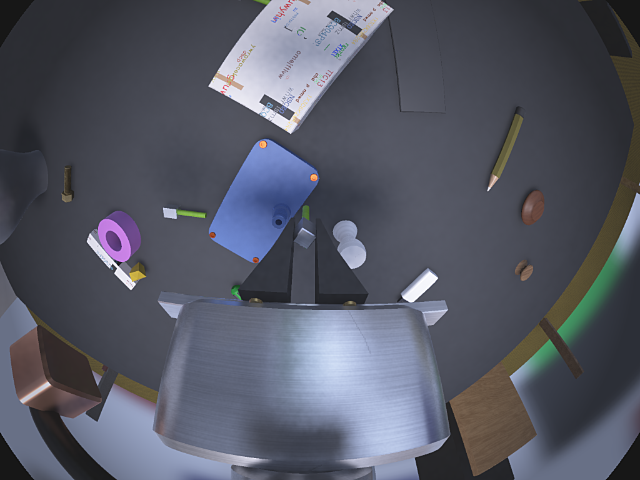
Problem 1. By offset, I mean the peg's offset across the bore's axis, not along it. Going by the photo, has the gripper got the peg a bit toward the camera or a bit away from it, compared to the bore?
A bit toward the camera, 15.3 mm.
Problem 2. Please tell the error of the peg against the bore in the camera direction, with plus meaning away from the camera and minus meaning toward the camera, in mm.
-15.3 mm
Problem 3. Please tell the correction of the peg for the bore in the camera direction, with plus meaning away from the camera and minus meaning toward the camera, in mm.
+15.3 mm
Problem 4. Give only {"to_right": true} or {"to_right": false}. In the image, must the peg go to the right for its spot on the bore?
{"to_right": false}
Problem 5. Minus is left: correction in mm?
-17.3 mm
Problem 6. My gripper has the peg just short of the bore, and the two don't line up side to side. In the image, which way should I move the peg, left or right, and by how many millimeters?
Left, 17.3 mm
